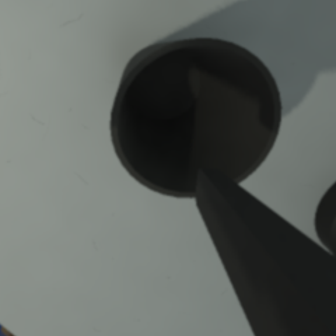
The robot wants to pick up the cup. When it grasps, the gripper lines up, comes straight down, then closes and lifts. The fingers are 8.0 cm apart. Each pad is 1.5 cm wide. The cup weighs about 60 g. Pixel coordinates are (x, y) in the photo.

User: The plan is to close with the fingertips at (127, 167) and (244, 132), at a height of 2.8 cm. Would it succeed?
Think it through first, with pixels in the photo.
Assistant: Way in: clear.
The fingers overlap it by 4.3 cm from their tips.
They meet a corner or a slope.
That's too steep for friction to hold.
Answer: No.
